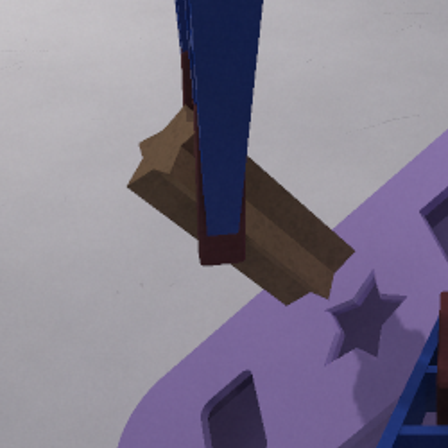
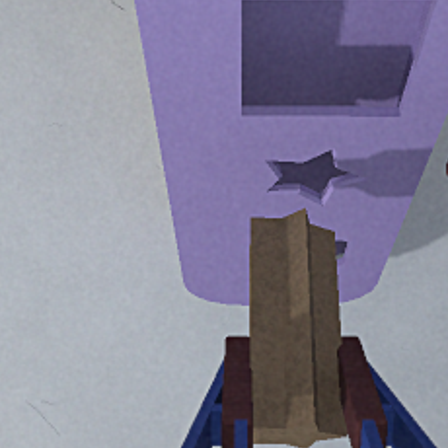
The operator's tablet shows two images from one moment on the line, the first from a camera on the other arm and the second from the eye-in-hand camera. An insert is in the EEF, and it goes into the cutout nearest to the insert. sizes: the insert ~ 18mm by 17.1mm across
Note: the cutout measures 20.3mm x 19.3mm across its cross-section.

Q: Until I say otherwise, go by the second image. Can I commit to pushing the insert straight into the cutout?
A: No. Tilt the insert's tail end 3.0° away from the viewer, pivoting on its tip. Move the insert 5.1 mm to the right and 1.8 mm away from the viewer. Then guide it straight in.
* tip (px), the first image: (317, 269)
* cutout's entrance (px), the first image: (360, 319)
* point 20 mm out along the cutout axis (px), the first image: (294, 274)
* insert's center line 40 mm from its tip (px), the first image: (171, 150)
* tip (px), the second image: (287, 231)
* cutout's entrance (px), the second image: (310, 179)
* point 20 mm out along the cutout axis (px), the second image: (314, 265)
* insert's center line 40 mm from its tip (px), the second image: (293, 428)
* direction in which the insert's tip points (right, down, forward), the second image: [0.00, -0.87, 0.49]
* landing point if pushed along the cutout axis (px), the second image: (286, 175)
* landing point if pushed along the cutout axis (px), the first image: (358, 299)

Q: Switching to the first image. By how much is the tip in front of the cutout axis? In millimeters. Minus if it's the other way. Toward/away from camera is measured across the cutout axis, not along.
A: -4.4

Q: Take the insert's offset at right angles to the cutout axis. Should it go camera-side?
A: Yes.
